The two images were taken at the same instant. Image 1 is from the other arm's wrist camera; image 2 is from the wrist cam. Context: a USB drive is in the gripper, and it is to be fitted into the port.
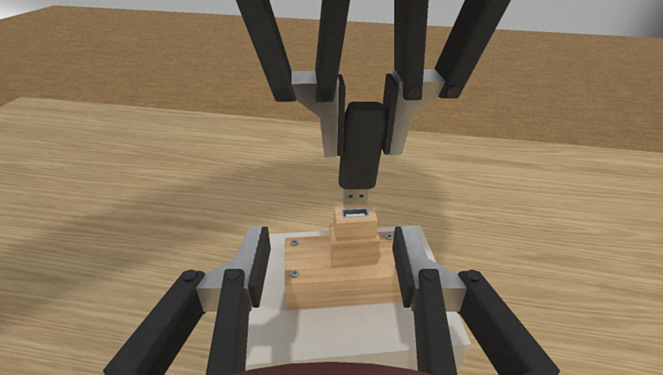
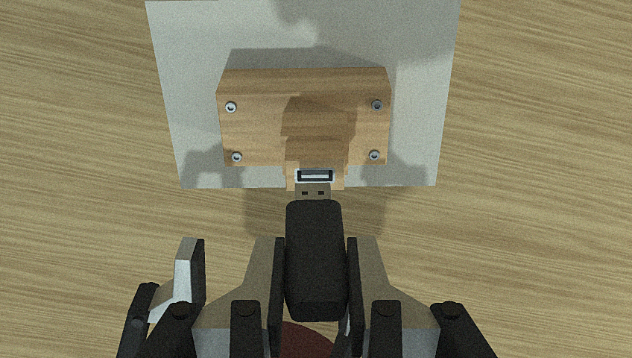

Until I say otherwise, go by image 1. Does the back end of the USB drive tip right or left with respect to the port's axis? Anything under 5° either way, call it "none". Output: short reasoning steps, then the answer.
Tip at (354, 201)
50 mm back along its center line: (365, 110)
If it were straight, that would be at (361, 108)
The difference has a component of 4.7 px right
At about 2.46 px/mm, that's 4.7 / 2.46 = 1.9 mm
Its back end leans asin(1.9 / 50) = 2° that way, so its tip points left
Answer: none
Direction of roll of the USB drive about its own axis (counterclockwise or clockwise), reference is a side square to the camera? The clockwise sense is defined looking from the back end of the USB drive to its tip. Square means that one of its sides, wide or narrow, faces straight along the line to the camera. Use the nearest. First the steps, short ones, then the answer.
Across its tip, its midline runs from (342, 201) to (366, 201)
Square to the camera, that would run from (342, 200) to (366, 203)
So it's rolled about 12° counterclockwise
Answer: Counterclockwise
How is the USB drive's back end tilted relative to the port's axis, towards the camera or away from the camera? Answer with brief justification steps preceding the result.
If it were straight, the USB drive would be seen about 50° from end-on
It's seen about 48° from end-on
Its back end leans 50 - 48 = 2° towards the camera, so its tip points away from the camera
Answer: Towards
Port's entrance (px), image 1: (355, 212)
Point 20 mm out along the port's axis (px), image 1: (357, 181)
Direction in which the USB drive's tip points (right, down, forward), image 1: [-0.05, 0.76, 0.64]
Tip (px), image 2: (312, 187)
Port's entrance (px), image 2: (314, 175)
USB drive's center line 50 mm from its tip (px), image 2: (317, 305)
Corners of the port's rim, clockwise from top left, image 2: (297, 170), (332, 169), (332, 181), (297, 181)
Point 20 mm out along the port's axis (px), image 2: (314, 211)
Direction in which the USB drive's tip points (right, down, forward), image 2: [-0.03, -0.60, 0.80]
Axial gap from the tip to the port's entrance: 7.3 mm
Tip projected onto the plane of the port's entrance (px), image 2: (312, 175)
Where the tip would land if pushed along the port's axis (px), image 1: (353, 212)
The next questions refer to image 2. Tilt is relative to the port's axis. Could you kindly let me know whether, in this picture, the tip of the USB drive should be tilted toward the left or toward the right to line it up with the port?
The tip should be tilted toward the right.
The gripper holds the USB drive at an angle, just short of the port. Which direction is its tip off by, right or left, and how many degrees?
Left, 2 degrees
